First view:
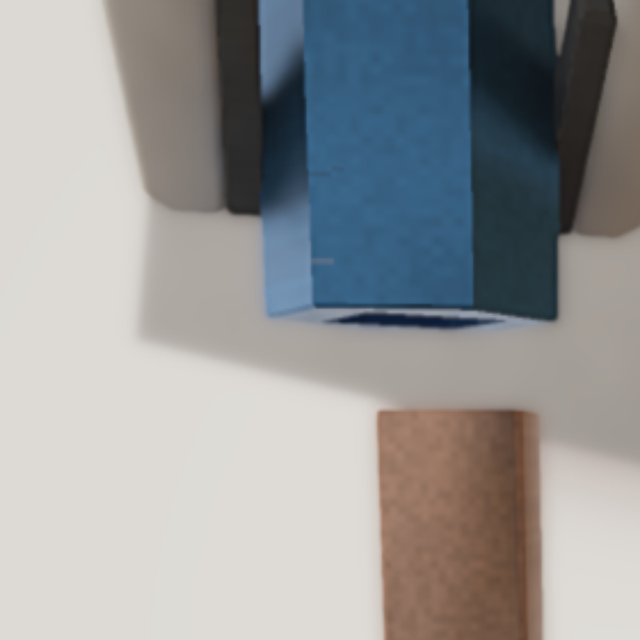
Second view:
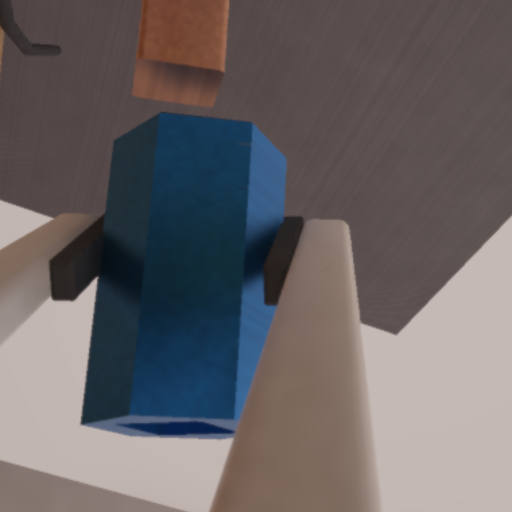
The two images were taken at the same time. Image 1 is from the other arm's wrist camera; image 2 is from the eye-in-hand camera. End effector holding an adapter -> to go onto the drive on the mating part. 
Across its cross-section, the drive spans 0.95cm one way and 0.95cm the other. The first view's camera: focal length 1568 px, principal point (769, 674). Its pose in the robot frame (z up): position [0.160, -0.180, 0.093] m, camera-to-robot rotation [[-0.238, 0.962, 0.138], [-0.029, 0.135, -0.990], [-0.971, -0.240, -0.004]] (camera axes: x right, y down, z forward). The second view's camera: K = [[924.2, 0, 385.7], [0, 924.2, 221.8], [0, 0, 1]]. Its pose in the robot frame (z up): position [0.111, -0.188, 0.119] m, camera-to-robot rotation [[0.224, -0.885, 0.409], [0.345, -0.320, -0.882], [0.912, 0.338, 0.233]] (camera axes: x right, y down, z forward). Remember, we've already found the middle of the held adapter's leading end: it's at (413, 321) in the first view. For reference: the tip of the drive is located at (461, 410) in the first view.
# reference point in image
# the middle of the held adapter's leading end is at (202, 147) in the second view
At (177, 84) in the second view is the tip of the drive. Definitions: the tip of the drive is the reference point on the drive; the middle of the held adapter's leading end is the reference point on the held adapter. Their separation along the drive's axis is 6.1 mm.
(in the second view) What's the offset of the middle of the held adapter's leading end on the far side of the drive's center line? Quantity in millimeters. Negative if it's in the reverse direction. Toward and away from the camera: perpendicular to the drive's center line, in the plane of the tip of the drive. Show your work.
The second view: leading end at (202, 147), drive at (177, 84)
The first view: leading end at (413, 321), drive at (461, 410)
Let g be the gap along the axis, d the offset away from the second view's camera, and s the offset to the right in the second view
s ≈ 3.4 mm
In the second view it looks 7.0 mm out along the axis: 0.89 g + 0.47 d - 0.01 s = 7.0
In the first view it looks 6.0 mm out along the axis: 1.0 g - 0.03 d = 6.0
Solving: g = 6.1 mm, d = 3.4 mm
Final answer: +3.4
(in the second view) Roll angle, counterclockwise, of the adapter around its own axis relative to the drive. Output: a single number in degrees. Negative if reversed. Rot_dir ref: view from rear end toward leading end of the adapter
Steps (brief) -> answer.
Across its leading end, its midline runs from (136, 155) to (270, 139)
Matched to the drive, that would run from (126, 137) to (274, 157)
So it's rolled about 34° counterclockwise
Final answer: +34
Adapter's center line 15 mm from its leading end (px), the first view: (408, 92)
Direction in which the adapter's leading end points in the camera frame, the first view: [-0.01, 0.99, 0.13]
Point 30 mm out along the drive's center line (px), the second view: (154, 341)
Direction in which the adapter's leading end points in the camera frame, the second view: [0.01, -0.94, 0.34]
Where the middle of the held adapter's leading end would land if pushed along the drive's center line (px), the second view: (205, 100)
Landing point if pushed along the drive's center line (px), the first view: (416, 412)
